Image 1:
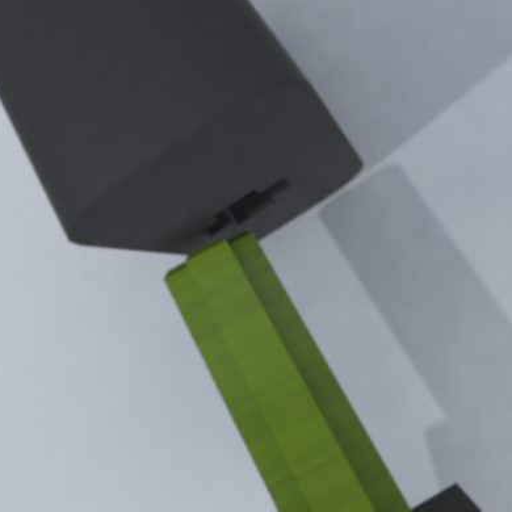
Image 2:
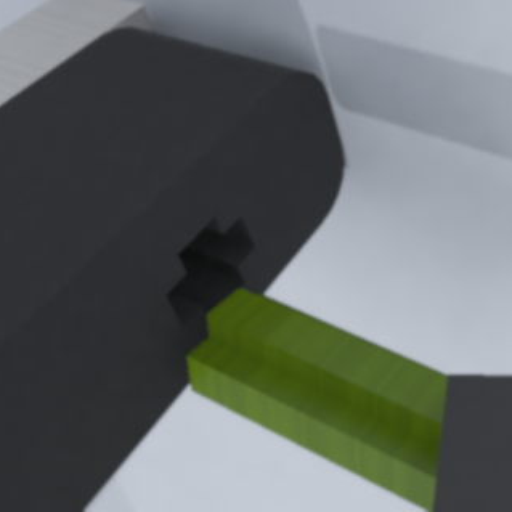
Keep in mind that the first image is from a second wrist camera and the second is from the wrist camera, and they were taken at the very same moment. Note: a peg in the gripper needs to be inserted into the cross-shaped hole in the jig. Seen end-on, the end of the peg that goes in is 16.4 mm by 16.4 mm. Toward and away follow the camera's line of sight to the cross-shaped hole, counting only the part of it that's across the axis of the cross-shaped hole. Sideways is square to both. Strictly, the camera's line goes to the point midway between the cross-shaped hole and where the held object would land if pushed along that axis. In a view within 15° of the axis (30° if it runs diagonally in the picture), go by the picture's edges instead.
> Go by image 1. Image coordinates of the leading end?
(206, 253)
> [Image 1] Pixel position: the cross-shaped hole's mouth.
(245, 208)
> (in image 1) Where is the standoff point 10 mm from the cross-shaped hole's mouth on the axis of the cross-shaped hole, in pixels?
(277, 258)
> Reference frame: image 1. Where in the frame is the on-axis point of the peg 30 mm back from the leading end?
(302, 432)
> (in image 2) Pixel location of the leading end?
(222, 337)
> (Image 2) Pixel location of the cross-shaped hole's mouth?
(213, 270)
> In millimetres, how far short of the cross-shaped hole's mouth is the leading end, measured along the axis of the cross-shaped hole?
4 mm
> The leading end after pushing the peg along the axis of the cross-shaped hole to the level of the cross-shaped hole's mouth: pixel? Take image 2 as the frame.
(204, 329)
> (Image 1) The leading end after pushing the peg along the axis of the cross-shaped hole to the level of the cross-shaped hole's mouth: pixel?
(194, 232)
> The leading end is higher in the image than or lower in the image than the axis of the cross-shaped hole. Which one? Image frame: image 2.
lower
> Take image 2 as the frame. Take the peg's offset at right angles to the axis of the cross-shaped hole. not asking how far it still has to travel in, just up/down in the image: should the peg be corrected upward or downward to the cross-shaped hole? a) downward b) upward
b
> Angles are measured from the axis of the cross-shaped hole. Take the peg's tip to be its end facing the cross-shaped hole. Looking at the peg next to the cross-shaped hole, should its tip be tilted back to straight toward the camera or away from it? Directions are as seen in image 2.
Its tip should be tilted back away from the camera.
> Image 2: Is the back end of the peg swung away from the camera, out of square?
Yes
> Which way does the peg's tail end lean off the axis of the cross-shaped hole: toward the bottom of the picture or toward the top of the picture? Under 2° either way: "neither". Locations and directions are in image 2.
neither
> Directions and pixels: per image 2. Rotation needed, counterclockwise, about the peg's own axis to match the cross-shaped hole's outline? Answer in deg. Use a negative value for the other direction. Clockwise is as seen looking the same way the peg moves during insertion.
15
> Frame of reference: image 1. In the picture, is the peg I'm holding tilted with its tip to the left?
No
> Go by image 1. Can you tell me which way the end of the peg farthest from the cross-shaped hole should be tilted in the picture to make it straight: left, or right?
Right
